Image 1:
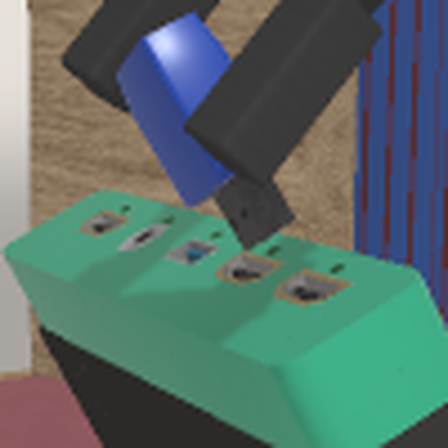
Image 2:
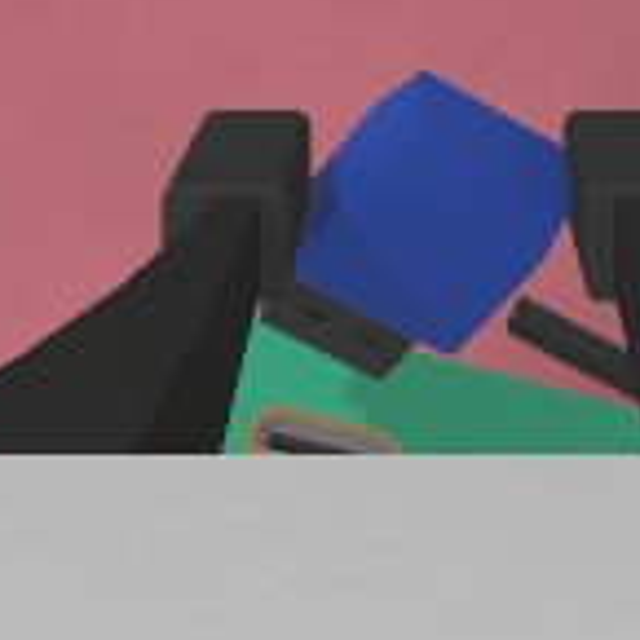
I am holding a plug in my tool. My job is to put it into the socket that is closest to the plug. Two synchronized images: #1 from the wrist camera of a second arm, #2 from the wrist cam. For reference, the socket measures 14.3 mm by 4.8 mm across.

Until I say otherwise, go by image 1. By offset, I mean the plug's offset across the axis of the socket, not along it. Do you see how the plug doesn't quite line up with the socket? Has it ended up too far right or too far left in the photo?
It's ended up too far left.
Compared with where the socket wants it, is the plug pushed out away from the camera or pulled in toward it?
Pulled in
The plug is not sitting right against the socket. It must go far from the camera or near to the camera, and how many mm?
Far from the camera, by 4.4 mm.
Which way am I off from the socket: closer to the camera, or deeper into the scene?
Closer to the camera.
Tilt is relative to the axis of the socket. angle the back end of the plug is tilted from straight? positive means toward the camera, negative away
-18°
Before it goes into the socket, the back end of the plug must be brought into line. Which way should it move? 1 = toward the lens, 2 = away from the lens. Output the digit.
1
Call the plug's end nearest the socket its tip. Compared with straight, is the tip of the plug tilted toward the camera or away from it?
The tip is tilted 18° toward the camera.
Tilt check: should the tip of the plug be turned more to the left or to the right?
left
